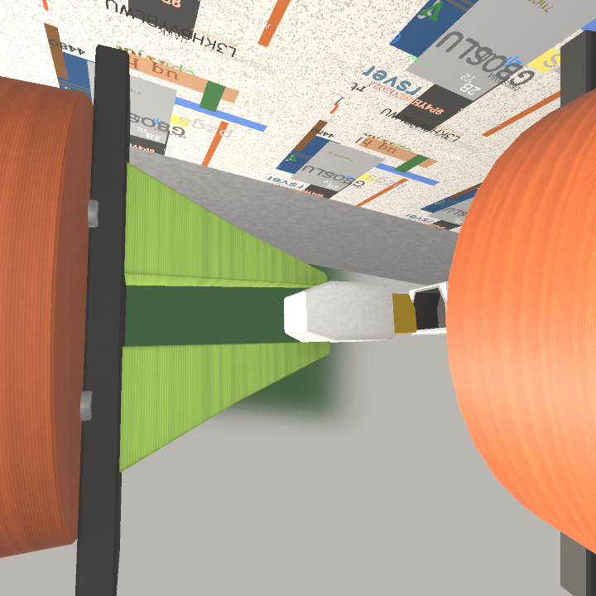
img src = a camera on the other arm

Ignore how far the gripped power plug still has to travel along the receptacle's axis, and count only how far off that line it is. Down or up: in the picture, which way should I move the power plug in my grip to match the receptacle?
up
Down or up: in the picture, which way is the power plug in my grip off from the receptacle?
down
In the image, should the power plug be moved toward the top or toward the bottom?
Top
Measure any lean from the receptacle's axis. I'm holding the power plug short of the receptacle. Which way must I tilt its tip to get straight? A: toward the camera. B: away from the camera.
A
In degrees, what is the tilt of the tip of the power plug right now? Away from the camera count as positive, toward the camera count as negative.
+2.8°
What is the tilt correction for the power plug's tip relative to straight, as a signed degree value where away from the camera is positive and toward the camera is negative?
-2.8°
